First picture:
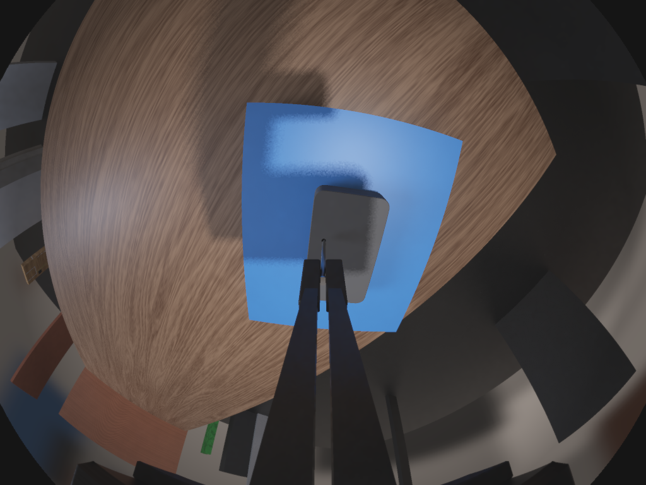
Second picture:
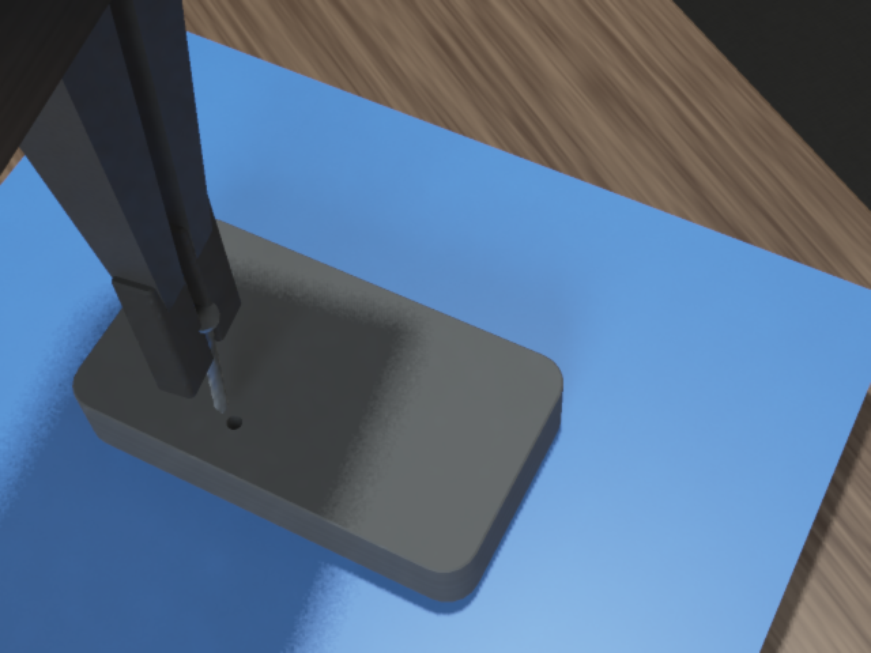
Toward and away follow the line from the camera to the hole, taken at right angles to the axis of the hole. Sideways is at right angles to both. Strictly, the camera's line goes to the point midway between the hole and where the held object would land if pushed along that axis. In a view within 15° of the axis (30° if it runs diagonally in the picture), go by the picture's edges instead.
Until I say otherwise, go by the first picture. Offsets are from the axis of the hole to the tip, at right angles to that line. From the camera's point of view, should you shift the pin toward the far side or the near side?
The far side
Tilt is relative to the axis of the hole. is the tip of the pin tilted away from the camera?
no
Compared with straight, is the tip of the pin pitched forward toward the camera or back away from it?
The tip is pitched forward toward the camera.
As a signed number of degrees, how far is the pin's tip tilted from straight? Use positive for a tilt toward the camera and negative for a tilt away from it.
+5.8°
